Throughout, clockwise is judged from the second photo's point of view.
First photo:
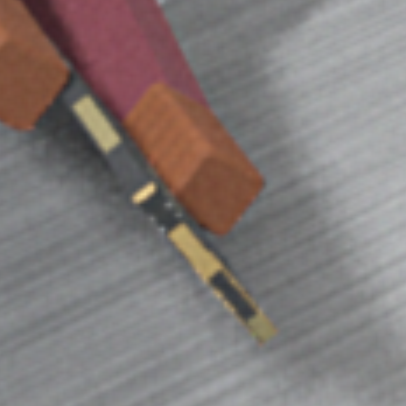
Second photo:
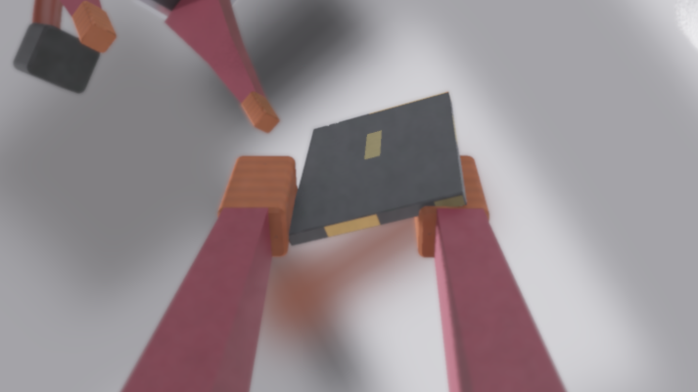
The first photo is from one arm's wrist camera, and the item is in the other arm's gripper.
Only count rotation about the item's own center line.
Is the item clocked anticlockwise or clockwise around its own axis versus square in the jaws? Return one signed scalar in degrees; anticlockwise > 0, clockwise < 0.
18

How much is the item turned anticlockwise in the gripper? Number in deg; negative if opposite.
18
